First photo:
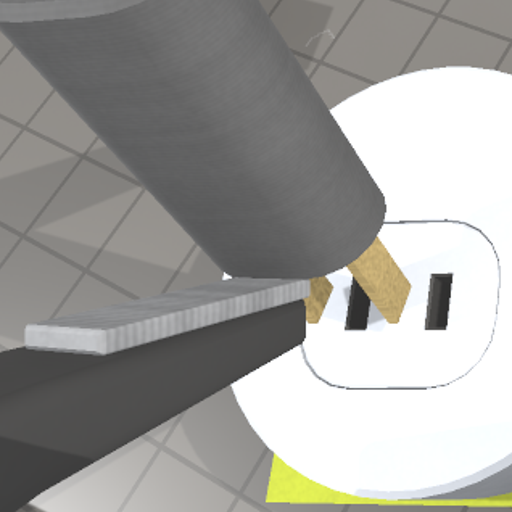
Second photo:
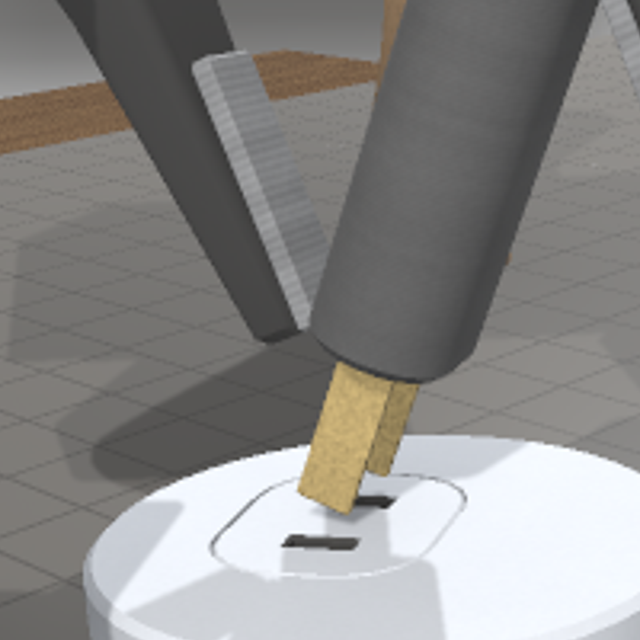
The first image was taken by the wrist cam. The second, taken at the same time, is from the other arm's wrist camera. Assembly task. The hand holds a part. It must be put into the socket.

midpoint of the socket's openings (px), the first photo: (398, 302)
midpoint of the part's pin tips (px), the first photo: (361, 306)
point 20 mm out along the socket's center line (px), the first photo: (327, 272)
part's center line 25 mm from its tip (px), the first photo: (279, 199)
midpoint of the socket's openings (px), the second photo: (340, 521)
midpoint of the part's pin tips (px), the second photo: (343, 484)
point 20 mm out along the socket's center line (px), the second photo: (327, 347)
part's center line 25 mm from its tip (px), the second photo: (410, 283)
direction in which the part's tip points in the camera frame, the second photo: [-0.27, 0.83, 0.48]
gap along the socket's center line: 2.6 mm
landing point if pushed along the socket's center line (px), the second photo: (345, 506)
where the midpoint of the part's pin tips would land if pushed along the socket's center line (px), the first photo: (370, 309)
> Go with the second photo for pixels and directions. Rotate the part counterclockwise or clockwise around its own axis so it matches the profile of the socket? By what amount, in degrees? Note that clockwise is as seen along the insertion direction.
counterclockwise, 1°
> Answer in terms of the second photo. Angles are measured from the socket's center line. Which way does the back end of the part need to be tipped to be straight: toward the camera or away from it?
The back end needs to be tipped away from the camera.
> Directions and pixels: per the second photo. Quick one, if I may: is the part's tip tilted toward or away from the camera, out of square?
Away
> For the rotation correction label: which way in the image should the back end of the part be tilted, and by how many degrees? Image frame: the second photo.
Left, 20°
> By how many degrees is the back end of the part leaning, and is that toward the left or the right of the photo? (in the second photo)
20°, toward the right.
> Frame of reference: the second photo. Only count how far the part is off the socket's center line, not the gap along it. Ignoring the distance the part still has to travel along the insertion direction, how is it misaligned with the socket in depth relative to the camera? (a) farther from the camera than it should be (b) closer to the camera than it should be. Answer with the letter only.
a
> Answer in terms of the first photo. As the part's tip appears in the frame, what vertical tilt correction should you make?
Tip tilted up
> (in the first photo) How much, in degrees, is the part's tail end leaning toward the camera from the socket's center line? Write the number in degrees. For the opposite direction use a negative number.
-9
